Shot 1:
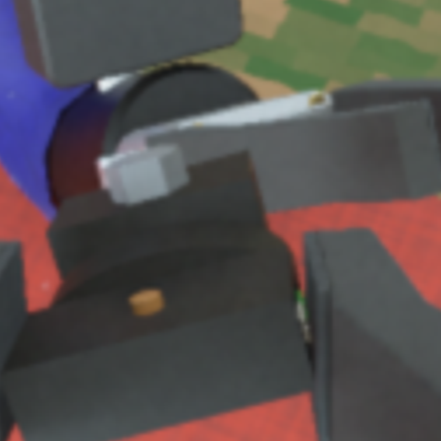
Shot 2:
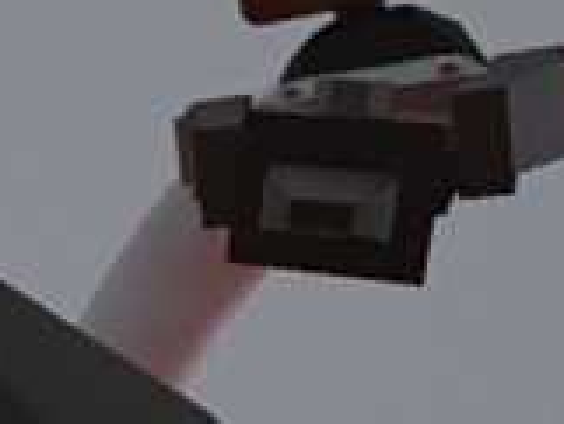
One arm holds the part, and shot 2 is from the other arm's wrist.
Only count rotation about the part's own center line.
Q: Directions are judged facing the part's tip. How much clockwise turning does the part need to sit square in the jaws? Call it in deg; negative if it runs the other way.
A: -13

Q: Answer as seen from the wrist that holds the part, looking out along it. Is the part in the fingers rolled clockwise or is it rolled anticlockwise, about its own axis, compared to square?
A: anticlockwise

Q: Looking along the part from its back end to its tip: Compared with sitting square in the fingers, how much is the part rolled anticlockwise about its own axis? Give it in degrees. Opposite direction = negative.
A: +13

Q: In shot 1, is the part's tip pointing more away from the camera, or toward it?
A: away
